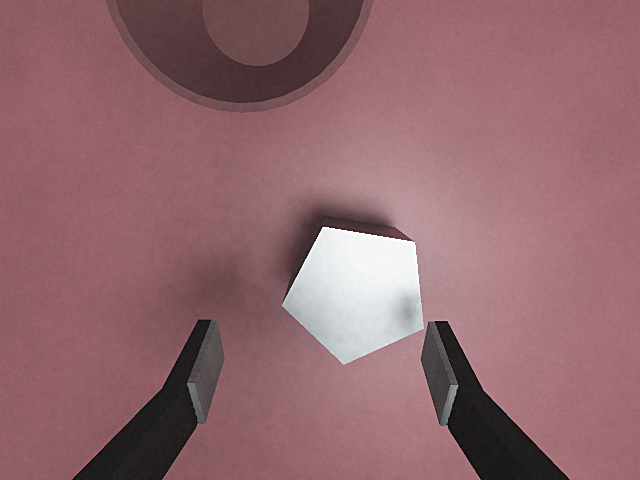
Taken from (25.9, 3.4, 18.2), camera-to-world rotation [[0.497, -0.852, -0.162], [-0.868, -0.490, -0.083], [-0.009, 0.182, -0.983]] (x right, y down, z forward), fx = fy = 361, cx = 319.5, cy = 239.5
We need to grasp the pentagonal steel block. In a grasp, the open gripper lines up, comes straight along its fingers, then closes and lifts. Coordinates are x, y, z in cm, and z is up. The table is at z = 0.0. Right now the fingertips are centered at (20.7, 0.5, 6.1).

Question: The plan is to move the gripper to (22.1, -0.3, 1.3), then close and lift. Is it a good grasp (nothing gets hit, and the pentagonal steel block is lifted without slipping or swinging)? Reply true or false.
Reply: true

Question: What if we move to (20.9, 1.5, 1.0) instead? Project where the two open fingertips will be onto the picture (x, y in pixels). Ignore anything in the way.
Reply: (233, 281) and (380, 281)

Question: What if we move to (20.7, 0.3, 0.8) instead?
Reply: (254, 294) and (398, 295)

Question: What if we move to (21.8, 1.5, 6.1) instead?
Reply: (210, 300) and (416, 301)

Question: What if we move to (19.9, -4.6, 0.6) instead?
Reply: (328, 349) and (467, 350)
